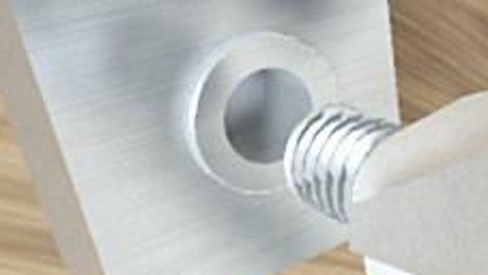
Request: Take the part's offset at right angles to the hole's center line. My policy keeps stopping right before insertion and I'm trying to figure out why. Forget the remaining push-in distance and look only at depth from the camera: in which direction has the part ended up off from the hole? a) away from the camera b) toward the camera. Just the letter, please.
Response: b
